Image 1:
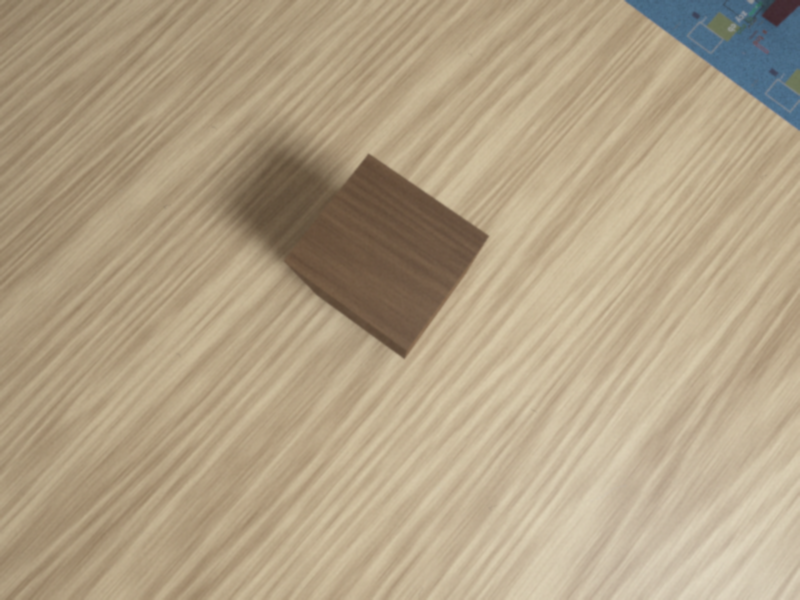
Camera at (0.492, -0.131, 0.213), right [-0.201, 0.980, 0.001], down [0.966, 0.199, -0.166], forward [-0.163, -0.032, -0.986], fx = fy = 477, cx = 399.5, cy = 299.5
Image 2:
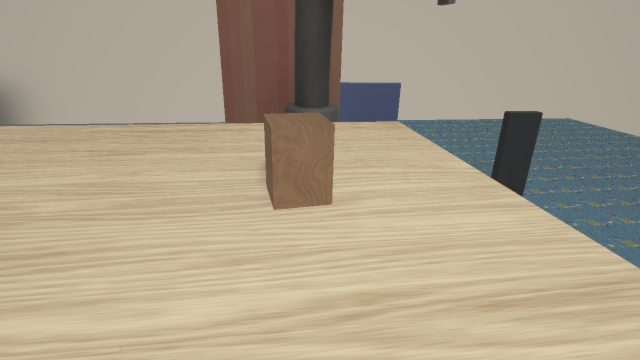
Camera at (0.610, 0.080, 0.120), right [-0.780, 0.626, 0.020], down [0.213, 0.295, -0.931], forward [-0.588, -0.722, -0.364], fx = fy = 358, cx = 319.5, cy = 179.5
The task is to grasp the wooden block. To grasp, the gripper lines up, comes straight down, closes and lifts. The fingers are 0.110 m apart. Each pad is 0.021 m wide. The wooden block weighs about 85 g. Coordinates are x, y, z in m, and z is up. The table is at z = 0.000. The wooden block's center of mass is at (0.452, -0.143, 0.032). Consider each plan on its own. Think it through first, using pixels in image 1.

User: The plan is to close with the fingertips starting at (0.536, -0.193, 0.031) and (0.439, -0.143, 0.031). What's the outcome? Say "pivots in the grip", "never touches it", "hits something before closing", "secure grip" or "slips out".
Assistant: Open fingertips: (208, 465) and (398, 239)
Their height above the table: 0.031 m
Way in: a finger hits the wooden block at (374, 190).
Answer: hits something before closing

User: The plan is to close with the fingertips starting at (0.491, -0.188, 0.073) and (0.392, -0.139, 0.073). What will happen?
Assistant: Open fingertips: (211, 336) and (437, 68)
Their height above the table: 0.073 m
Way in: clear.
Between the pads: nothing. They close 0.010 m short of it.
Answer: The fingers miss it, and close on air.
